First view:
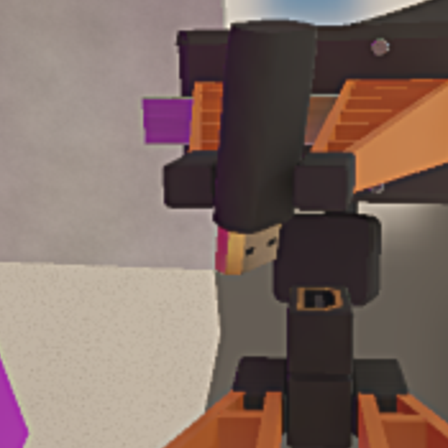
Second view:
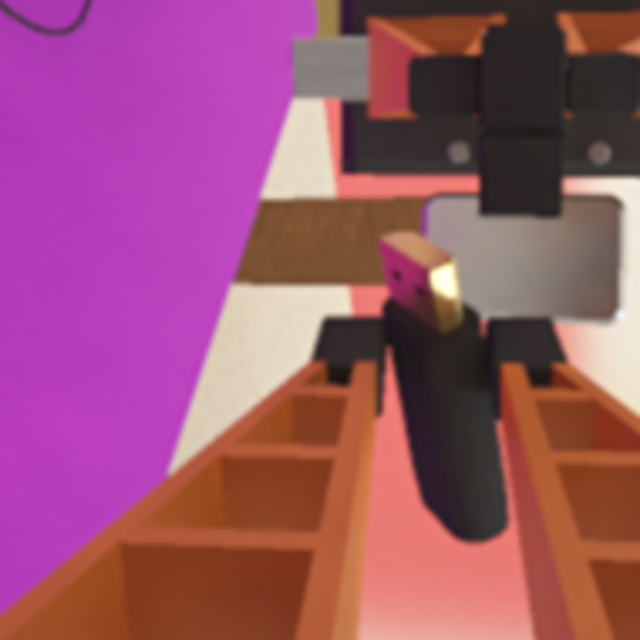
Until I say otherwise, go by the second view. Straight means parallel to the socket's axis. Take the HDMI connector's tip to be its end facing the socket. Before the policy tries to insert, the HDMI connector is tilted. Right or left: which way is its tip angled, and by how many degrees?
Left, 8 degrees

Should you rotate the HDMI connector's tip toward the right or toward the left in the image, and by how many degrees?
Toward the right, 8°

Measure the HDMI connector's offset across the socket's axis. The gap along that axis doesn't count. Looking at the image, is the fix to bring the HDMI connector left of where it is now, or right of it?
The fix is to bring it right.

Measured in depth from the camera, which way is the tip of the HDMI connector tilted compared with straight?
Toward the camera

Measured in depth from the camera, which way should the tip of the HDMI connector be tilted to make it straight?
Away from the camera

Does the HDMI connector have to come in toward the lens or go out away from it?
out

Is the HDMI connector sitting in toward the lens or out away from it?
in

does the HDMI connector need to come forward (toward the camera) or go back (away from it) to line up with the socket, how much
back, 9.1 mm
